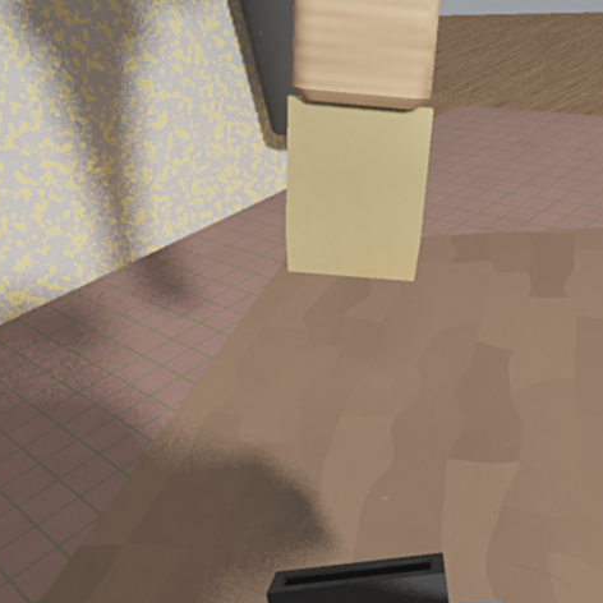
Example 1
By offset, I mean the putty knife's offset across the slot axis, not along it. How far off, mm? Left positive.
-6.2 mm

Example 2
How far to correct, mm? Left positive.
6.2 mm

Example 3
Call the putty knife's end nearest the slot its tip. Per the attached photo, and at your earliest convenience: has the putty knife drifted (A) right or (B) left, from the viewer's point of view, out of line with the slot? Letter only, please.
A

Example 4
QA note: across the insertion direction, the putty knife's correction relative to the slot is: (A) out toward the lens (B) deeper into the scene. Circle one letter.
A

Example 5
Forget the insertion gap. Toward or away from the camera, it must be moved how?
Toward the camera

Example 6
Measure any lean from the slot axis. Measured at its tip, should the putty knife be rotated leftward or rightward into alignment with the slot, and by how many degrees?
Rightward, 10°

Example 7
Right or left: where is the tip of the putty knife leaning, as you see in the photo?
left

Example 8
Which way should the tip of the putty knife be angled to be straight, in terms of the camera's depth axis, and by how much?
Toward the camera, 21°
